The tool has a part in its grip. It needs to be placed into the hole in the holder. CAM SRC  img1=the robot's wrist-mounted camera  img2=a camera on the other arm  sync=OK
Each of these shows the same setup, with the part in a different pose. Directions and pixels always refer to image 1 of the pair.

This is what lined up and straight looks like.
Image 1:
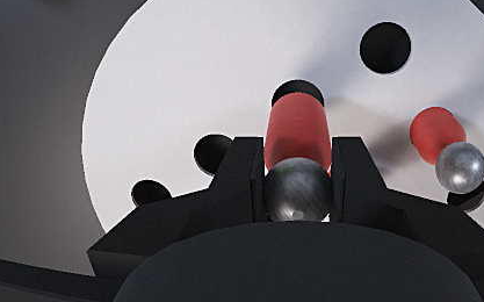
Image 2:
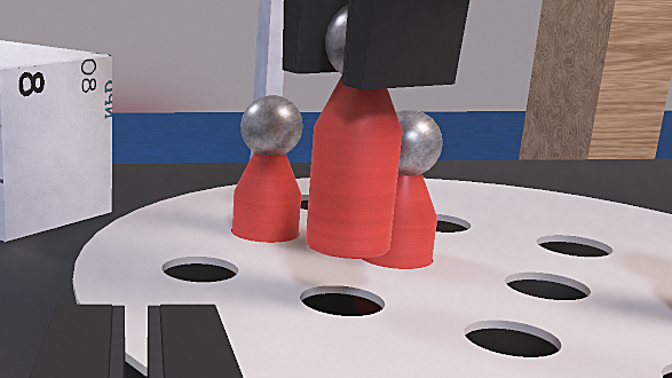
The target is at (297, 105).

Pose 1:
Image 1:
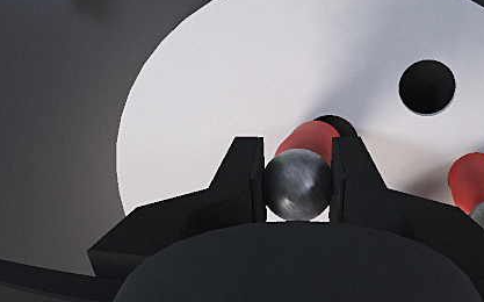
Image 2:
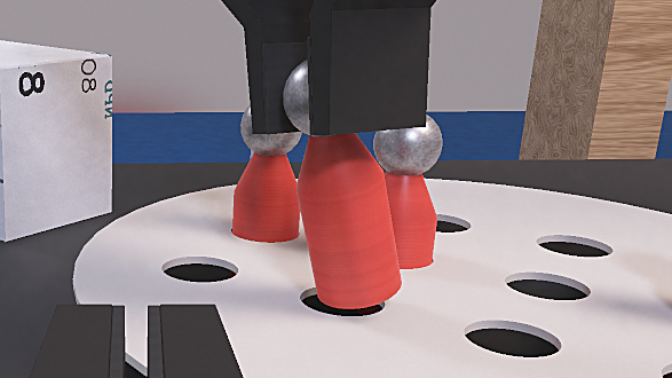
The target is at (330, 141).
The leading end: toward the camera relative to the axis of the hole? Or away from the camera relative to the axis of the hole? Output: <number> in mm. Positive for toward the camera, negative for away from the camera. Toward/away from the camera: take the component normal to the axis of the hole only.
-2.1

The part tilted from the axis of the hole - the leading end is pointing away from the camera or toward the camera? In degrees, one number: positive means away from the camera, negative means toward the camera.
15.7

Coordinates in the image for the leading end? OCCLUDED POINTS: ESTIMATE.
(315, 147)

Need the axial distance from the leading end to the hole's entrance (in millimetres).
4.3

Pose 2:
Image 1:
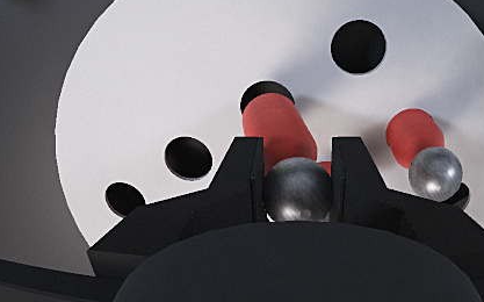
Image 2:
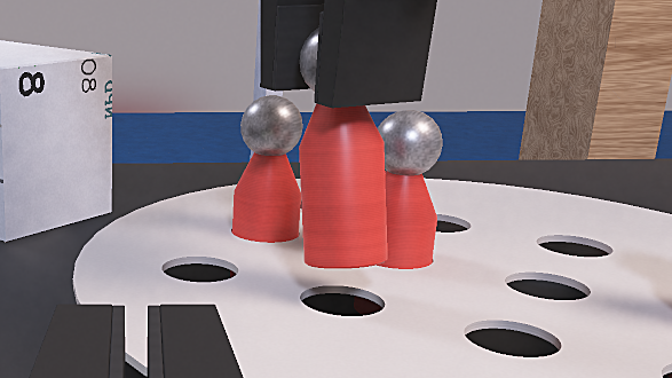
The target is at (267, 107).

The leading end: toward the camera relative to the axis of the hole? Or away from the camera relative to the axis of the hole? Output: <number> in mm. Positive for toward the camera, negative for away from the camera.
-0.8

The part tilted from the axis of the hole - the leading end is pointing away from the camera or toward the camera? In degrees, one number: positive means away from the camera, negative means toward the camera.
2.6

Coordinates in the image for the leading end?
(270, 119)

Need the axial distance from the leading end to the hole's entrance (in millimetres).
9.1

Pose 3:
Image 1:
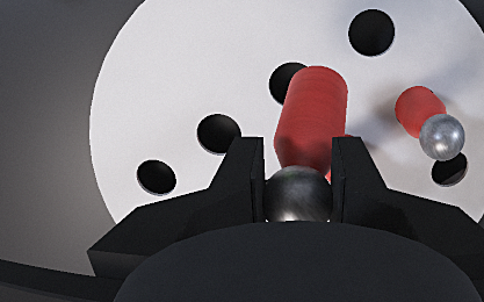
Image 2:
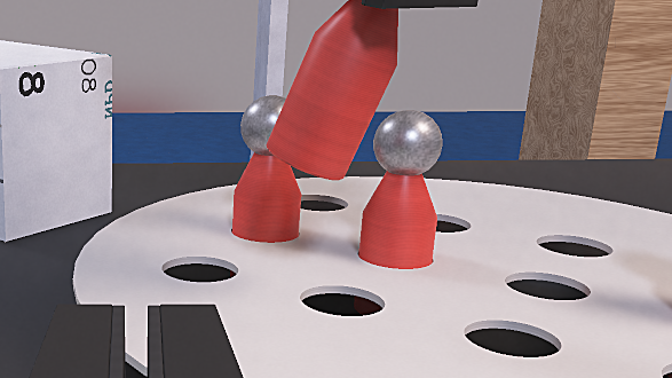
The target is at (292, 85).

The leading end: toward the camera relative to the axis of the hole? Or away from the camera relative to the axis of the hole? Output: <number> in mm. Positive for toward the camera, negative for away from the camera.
7.1

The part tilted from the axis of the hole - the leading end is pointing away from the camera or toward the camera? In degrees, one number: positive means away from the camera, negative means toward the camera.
-14.5

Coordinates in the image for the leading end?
(318, 90)

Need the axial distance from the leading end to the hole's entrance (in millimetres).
32.9

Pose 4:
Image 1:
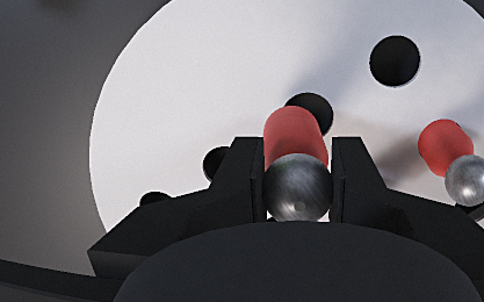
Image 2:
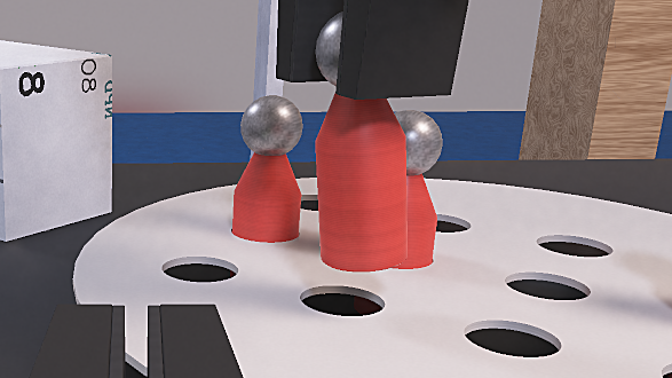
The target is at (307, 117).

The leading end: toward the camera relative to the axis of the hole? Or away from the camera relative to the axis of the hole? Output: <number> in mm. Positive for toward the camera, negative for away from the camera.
-0.6

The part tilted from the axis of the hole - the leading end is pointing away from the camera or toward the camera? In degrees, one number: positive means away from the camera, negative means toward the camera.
6.5

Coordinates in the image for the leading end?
(291, 132)

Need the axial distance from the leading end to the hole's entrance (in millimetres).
12.7

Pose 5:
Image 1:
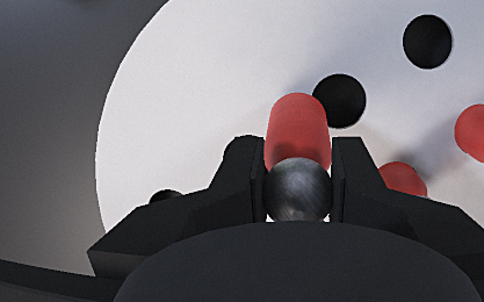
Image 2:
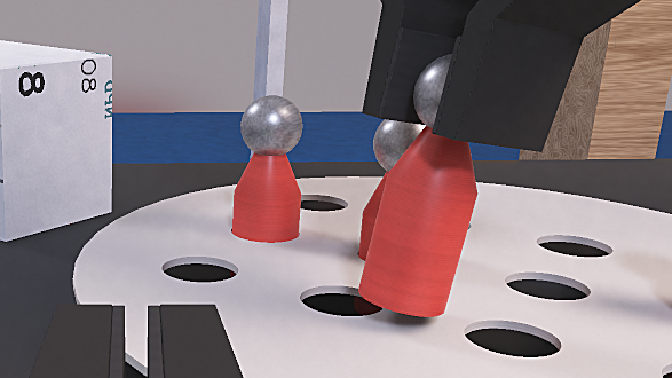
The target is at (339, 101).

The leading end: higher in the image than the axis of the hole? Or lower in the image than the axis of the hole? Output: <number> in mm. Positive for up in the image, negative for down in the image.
-5.2

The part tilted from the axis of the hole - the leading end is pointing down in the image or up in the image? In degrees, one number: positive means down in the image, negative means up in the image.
-10.3

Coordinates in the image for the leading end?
(297, 118)

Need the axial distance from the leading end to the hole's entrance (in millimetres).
4.2
